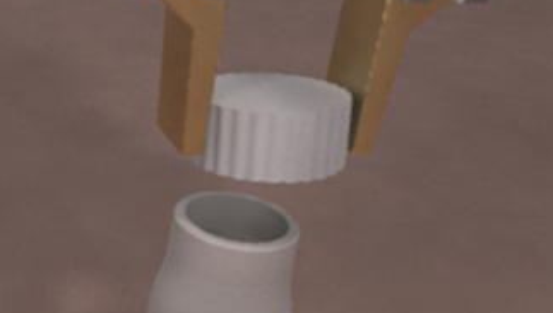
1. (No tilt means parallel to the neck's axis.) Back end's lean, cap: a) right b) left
b

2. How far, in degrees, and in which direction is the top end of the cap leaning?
6° to the left

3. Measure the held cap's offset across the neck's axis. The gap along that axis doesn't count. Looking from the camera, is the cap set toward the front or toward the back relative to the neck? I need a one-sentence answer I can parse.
It is set toward the front.

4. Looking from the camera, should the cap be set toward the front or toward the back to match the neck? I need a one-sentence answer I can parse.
It should be set toward the back.

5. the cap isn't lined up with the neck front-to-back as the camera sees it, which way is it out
forward, toward the camera

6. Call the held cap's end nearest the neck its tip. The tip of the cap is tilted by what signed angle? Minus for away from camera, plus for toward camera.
+4°

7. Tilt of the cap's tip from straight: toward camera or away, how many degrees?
Toward, 4°

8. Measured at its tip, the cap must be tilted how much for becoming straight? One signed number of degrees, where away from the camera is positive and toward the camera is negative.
+4°

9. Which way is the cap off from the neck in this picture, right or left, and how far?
Right, 3.6 mm
